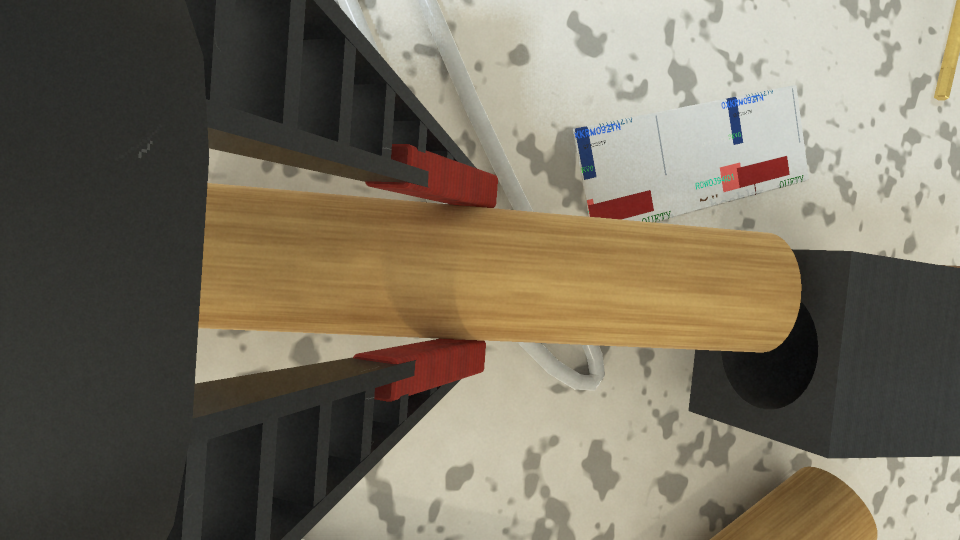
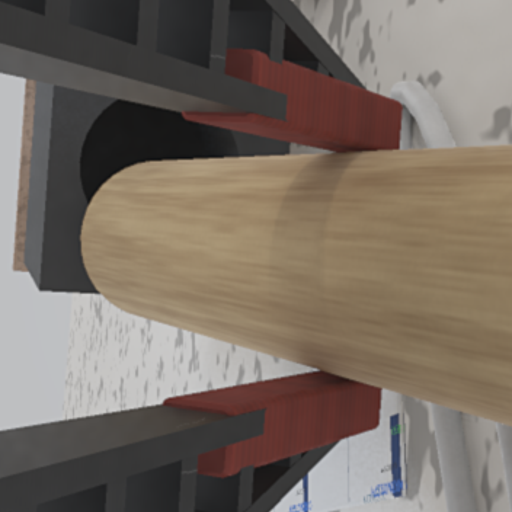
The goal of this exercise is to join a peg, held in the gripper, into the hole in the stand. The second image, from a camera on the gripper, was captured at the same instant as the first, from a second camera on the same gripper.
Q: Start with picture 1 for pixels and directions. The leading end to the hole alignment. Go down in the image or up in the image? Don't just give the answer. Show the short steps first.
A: Leading end at (760, 292), hole at (765, 347)
Gap along the axis ≈ 3.9 mm
Pushed straight in, it lands at (772, 293)
Its miss has a component of 53.9 px up in the image
Scale that way ≈ 4.17 px/mm
Offset = 53.9 / 4.17 = 12.9 mm
Answer: down

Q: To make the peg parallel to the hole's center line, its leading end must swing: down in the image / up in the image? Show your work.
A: Leading end at (760, 292)
50 mm back along its center line: (562, 279)
If it were straight, that would be at (583, 271)
The difference has a component of 7.7 px down in the image
At about 4.66 px/mm, that's 7.7 / 4.66 = 1.7 mm
Its tail end leans asin(1.7 / 50) = 2° that way, so its leading end points up in the image
Answer: down

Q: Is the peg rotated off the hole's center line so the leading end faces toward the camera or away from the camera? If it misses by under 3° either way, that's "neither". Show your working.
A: If it were straight, the peg would be seen about 44° from end-on
It's seen about 55° from end-on
Its tail end leans 55 - 44 = 11° away from the camera, so its leading end points toward the camera
Answer: toward

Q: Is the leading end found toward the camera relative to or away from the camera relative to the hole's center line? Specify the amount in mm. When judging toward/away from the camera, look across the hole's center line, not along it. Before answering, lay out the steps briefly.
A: Leading end at (760, 292), hole at (765, 347)
Gap along the axis ≈ 3.9 mm
Pushed straight in, it lands at (772, 293)
Its miss has a component of 2.4 px toward the camera
Scale that way ≈ 3.3 px/mm
Offset = 2.4 / 3.3 = 0.7 mm
Answer: 0.7 mm toward
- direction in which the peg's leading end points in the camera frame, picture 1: [0.97, 0.07, 0.24]
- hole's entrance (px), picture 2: (161, 168)
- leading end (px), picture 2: (158, 240)
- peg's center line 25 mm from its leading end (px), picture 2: (211, 246)
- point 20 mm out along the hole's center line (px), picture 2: (180, 170)
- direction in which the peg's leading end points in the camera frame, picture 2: [-0.50, -0.05, 0.86]
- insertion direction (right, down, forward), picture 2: [-0.33, -0.09, 0.94]
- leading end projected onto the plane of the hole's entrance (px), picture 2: (155, 238)
